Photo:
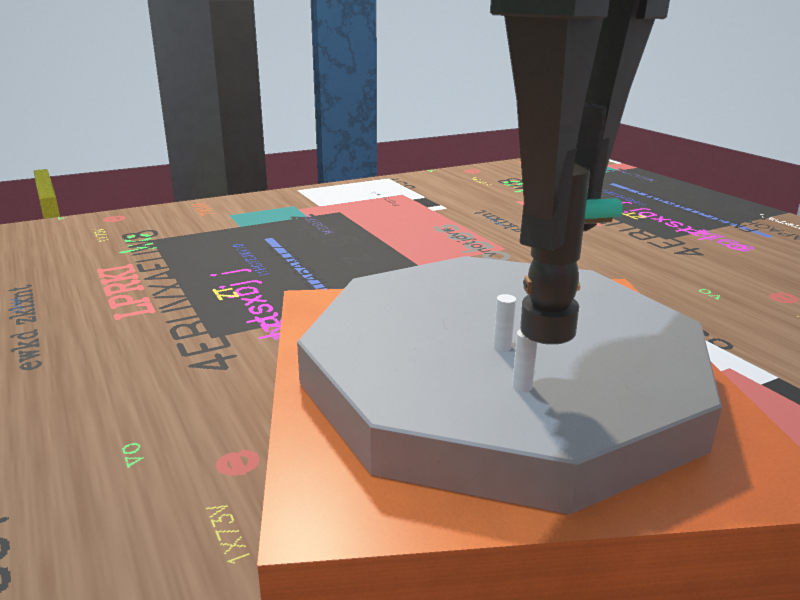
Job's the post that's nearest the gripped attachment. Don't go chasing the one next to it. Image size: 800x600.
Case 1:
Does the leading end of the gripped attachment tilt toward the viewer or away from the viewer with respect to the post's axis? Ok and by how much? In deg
Away, 3°
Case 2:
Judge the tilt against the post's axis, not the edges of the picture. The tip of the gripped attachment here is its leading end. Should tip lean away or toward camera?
toward
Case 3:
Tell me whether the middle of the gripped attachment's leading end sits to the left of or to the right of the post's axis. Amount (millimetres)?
Right, 5 mm
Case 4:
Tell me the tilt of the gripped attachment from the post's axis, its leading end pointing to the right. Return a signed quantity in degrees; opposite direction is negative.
1
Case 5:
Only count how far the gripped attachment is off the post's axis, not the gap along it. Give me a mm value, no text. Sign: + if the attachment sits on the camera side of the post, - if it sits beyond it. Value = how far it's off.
1
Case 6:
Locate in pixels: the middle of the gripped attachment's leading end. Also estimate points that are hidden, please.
[547, 331]
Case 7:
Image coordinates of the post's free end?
[527, 333]
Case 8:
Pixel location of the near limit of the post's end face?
[527, 338]
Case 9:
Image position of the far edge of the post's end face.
[528, 328]
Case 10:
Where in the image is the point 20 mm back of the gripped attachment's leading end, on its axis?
[554, 266]
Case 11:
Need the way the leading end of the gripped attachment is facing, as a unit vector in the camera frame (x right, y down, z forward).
[0.02, 0.89, 0.46]
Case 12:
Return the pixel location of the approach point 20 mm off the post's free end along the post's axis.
[534, 268]
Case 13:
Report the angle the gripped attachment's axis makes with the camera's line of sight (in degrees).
61°
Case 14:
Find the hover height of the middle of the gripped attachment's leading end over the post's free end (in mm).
2 mm
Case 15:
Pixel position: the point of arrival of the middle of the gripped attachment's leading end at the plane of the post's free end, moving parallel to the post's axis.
[547, 338]
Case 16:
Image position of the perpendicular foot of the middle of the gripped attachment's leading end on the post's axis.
[528, 326]
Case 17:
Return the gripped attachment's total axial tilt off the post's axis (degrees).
3°
